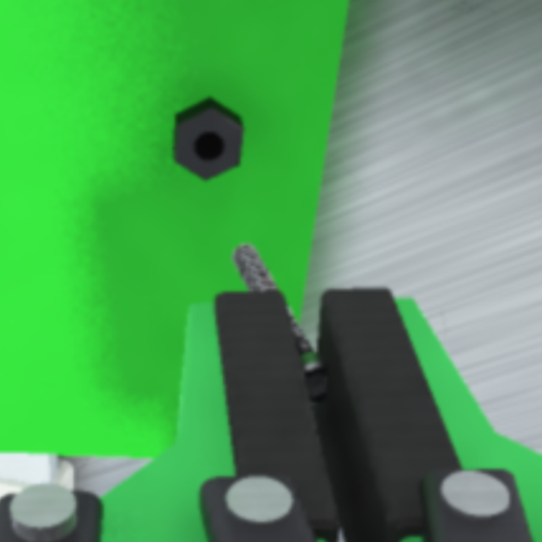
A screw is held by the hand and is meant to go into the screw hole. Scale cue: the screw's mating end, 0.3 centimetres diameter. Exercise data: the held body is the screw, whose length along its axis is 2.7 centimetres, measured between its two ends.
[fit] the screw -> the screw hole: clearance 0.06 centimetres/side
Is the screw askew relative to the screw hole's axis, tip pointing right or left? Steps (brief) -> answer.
Tip at (243, 254)
20 mm back along its center line: (293, 345)
If it were straight, that would be at (262, 345)
The difference has a component of 30.7 px right
At about 10.22 px/mm, that's 30.7 / 10.22 = 3.0 mm
Its rear end leans asin(3.0 / 20) = 9° that way, so its tip points left
=> Left
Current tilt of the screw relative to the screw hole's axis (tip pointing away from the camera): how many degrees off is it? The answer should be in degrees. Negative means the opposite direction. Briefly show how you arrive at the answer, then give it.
Tip at (243, 254)
20 mm back along its center line: (293, 345)
If it were straight, that would be at (262, 345)
The difference has a component of 7.4 px away from the camera
At about 8.57 px/mm, that's 7.4 / 8.57 = 0.9 mm
Its rear end leans asin(0.9 / 20) = 3° that way, so its tip points towards the camera
=> -3
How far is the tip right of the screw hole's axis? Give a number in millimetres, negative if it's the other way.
+1.7
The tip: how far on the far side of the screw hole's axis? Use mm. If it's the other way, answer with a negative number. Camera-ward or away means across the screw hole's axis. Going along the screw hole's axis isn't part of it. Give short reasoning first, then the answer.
Tip at (243, 254), screw hole at (209, 146)
Gap along the axis ≈ 23.0 mm
Pushed straight in, it lands at (227, 177)
Its miss has a component of 34.1 px away from the camera
Scale that way ≈ 7.07 px/mm
Offset = 34.1 / 7.07 = 4.8 mm
=> +4.8
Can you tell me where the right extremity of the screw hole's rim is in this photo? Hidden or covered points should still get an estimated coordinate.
(224, 143)
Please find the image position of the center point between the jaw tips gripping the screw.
(298, 352)
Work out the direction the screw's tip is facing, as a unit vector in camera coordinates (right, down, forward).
[-0.16, -0.52, 0.84]
